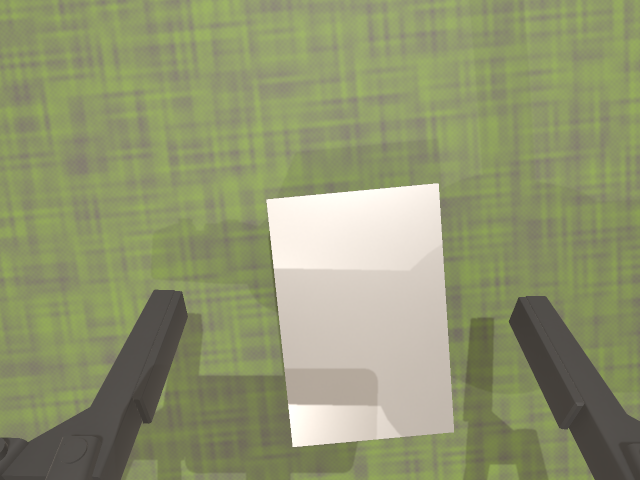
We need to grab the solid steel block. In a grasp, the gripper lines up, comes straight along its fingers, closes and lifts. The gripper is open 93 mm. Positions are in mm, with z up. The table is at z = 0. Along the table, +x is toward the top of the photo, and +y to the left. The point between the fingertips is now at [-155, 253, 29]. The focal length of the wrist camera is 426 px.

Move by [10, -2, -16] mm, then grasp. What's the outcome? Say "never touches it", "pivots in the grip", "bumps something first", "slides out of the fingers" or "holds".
holds

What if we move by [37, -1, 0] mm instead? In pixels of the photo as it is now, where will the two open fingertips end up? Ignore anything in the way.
[185, 172] and [523, 178]

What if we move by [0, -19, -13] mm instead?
[259, 292] and [554, 297]
